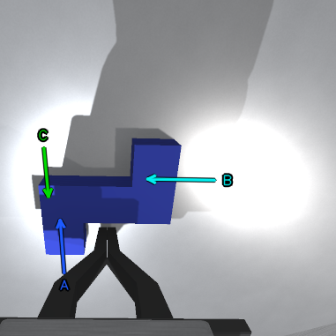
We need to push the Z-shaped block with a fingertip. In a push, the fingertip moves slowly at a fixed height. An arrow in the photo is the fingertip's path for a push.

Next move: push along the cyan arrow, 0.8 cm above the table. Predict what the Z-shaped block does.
It slides, and turns counterclockwise by about 5° (seen from above).

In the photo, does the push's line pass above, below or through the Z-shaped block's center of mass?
Above it

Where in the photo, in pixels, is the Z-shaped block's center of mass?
(106, 199)
